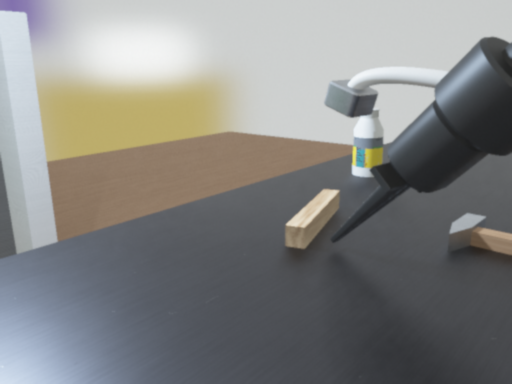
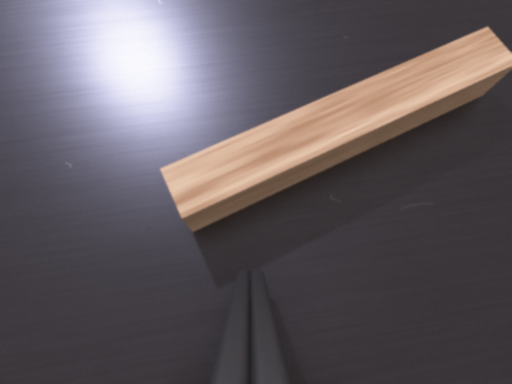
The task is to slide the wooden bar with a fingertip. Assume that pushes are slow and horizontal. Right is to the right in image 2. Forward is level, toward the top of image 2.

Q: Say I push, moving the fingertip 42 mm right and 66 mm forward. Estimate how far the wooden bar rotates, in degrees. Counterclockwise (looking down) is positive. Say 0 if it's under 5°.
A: -8

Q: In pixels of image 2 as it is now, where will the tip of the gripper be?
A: (346, 120)

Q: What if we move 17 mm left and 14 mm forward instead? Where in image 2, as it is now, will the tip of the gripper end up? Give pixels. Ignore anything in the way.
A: (207, 237)
